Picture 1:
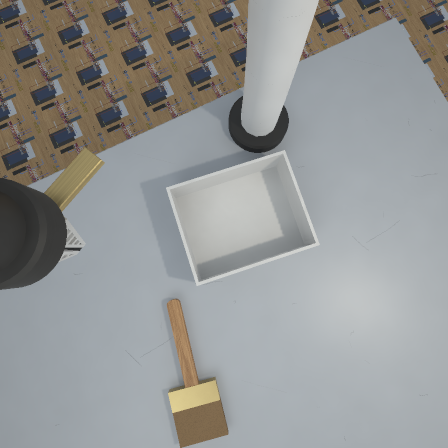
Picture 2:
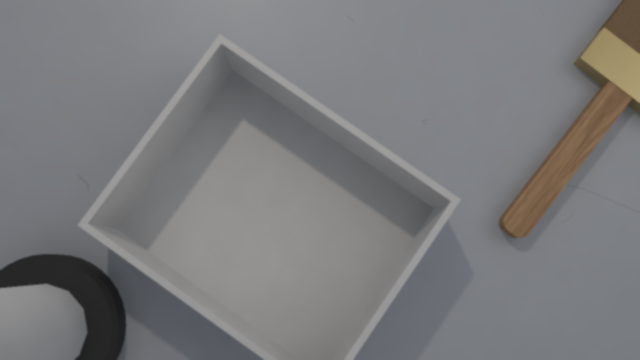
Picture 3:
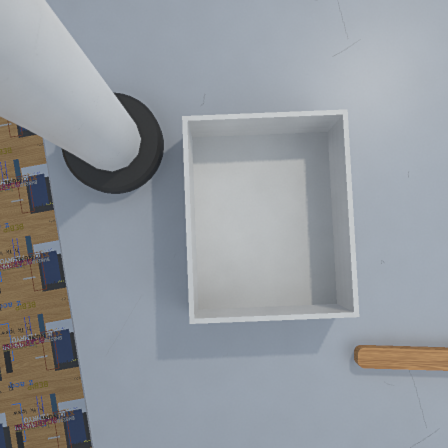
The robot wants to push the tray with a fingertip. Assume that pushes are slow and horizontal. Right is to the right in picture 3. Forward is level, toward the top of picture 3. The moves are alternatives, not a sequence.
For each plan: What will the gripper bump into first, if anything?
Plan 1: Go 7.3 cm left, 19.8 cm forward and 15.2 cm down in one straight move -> The tray
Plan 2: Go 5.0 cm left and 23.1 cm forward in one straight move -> Nothing
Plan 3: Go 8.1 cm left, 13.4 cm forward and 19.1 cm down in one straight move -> The tray
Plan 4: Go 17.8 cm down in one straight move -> Nothing
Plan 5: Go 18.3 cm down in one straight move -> Nothing
